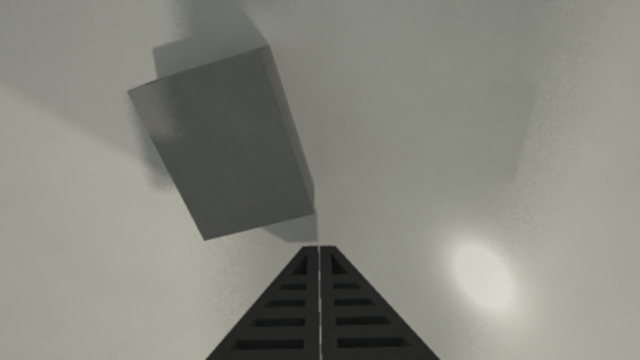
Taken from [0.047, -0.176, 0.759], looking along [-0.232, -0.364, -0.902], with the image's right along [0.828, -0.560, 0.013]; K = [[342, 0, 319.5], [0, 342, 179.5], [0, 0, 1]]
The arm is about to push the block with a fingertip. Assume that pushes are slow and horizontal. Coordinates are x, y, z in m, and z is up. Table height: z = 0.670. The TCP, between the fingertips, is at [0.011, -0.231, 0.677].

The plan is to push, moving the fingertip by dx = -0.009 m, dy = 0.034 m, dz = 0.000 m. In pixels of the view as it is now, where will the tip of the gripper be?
[222, 191]

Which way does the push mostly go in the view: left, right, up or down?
left

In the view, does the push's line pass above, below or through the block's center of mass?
Below it

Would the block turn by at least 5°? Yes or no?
Yes
